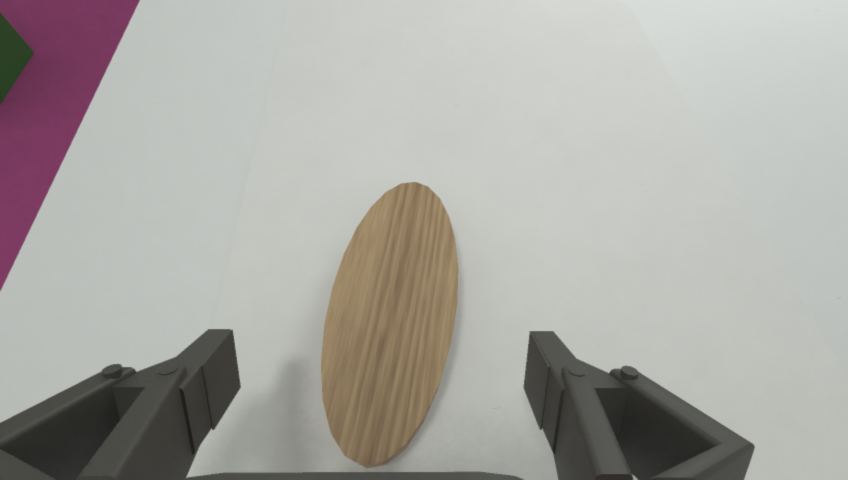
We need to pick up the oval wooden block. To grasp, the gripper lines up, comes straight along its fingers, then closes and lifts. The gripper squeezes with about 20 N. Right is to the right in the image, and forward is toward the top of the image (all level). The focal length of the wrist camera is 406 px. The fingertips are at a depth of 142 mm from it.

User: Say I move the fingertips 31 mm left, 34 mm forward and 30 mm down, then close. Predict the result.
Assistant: A finger hits the oval wooden block on the way in.
